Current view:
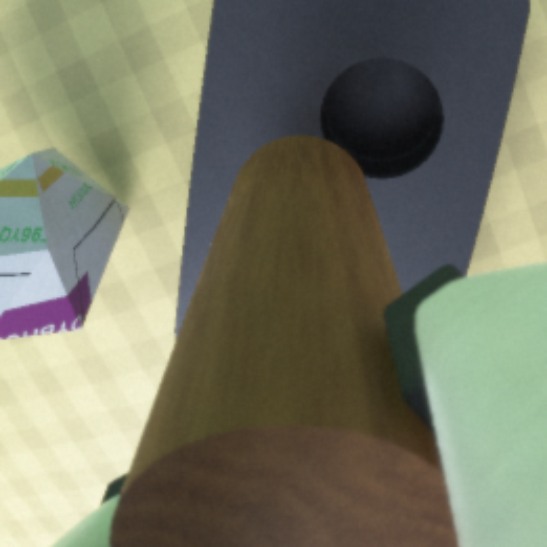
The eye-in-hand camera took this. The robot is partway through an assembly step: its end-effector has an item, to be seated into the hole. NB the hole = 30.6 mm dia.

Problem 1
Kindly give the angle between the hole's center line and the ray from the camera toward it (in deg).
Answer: 13
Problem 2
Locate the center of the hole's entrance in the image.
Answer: (381, 119)
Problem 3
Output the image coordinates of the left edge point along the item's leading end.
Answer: (232, 194)
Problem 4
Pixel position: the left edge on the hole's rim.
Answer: (320, 110)
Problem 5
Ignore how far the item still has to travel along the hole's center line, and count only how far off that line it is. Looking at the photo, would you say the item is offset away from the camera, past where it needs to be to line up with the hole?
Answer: Yes
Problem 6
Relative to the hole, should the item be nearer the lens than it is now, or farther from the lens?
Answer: Nearer
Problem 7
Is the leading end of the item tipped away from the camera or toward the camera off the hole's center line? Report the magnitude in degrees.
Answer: 4° away
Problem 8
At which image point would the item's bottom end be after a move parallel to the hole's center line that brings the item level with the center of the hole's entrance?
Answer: (311, 165)
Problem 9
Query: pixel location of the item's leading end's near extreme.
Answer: (309, 135)
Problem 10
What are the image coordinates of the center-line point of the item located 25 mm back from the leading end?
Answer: (299, 243)
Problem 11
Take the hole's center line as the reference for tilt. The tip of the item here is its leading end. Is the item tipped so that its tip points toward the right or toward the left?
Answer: Its tip points toward the left.
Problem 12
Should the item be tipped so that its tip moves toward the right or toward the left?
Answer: Its tip should move toward the right.
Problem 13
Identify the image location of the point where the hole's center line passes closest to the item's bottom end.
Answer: (383, 150)
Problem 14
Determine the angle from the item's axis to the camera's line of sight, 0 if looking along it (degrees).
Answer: 17
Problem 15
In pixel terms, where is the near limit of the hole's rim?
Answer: (391, 58)
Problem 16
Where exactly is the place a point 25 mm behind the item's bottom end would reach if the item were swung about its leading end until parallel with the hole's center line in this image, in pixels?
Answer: (286, 250)
